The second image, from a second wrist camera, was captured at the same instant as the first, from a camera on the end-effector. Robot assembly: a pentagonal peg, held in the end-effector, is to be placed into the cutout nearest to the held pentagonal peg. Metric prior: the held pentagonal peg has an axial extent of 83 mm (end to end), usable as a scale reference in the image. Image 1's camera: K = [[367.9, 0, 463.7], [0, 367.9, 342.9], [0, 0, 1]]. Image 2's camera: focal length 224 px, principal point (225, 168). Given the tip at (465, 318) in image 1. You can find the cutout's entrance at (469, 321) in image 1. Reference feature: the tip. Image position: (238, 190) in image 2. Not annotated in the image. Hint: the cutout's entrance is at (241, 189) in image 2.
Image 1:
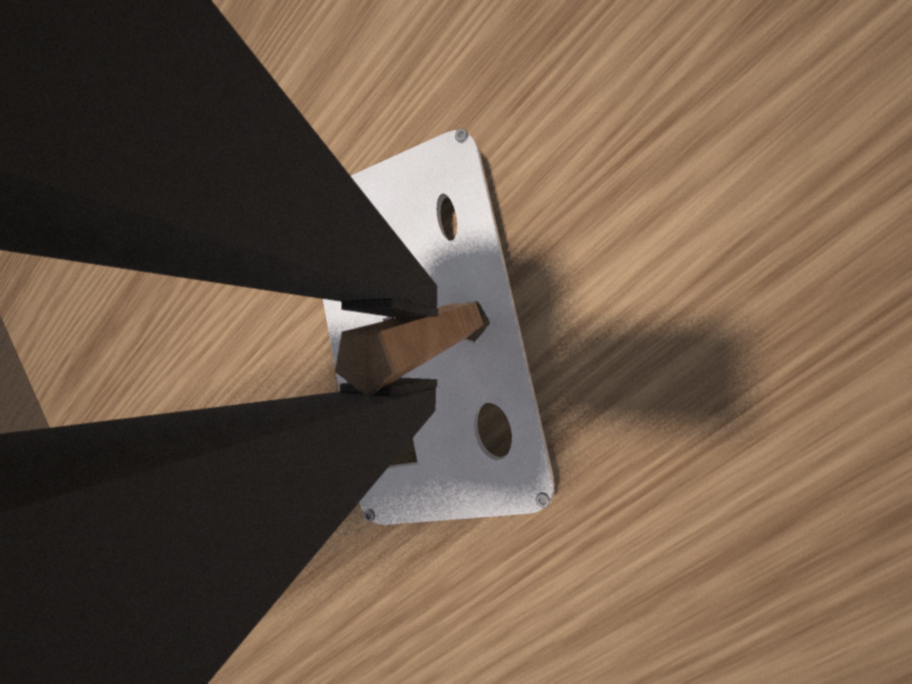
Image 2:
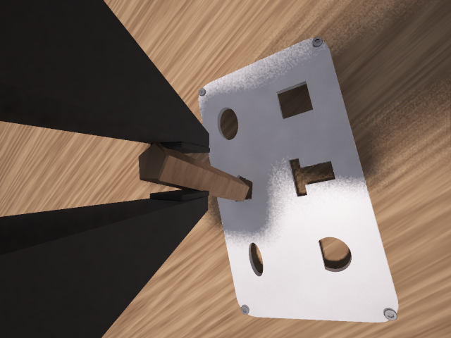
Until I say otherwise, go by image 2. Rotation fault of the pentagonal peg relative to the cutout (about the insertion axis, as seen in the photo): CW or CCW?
CW
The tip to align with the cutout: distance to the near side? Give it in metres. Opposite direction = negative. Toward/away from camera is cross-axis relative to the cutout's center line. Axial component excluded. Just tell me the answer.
0.000
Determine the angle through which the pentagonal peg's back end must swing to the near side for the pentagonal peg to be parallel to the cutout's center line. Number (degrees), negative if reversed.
0
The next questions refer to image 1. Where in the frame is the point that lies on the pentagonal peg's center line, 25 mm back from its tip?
(446, 326)
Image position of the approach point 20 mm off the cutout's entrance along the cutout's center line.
(453, 317)
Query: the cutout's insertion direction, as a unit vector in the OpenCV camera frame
[0.33, 0.02, 0.94]
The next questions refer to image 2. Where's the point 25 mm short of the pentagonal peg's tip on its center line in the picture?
(222, 185)
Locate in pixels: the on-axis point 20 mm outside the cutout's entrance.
(230, 191)
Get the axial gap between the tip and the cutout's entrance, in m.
0.005
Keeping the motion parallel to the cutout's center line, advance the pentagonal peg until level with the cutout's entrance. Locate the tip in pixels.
(241, 190)
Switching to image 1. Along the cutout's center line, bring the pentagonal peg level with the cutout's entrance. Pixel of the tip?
(469, 319)
